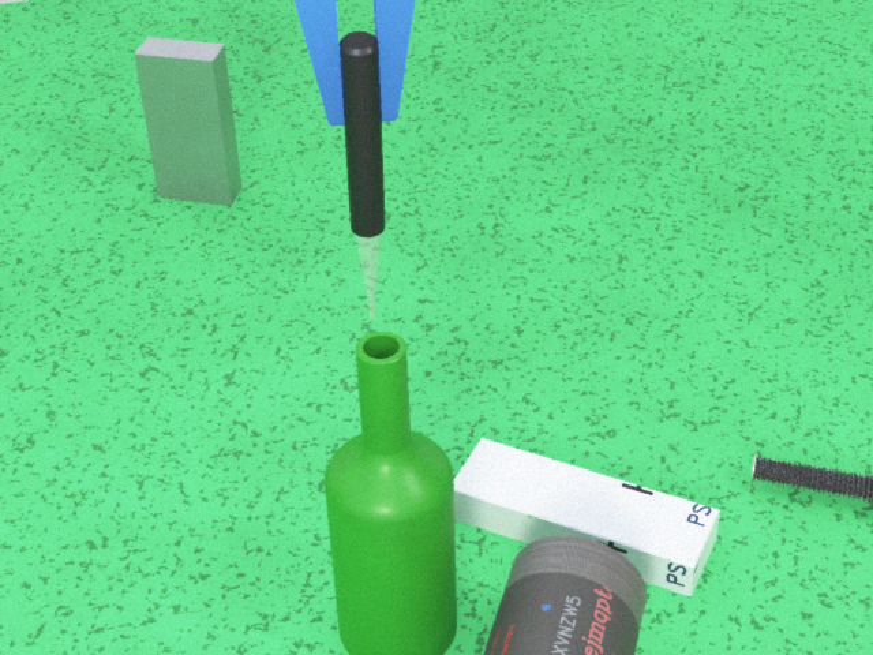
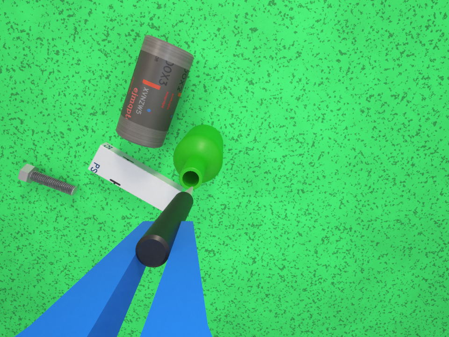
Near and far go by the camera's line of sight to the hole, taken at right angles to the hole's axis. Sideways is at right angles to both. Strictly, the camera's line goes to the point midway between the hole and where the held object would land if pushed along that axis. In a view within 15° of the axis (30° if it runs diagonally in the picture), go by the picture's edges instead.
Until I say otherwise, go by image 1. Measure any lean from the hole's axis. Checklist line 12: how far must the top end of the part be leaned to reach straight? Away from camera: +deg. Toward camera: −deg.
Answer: 8°
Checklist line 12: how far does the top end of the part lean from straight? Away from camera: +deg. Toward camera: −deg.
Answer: -8°
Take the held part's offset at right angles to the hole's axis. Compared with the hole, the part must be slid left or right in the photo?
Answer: Right
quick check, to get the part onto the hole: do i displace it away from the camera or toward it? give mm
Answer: toward the camera, 2.8 mm
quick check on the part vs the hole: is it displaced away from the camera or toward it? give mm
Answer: away from the camera, 2.8 mm
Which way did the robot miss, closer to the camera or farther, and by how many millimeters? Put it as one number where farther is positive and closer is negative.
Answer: +2.8 mm
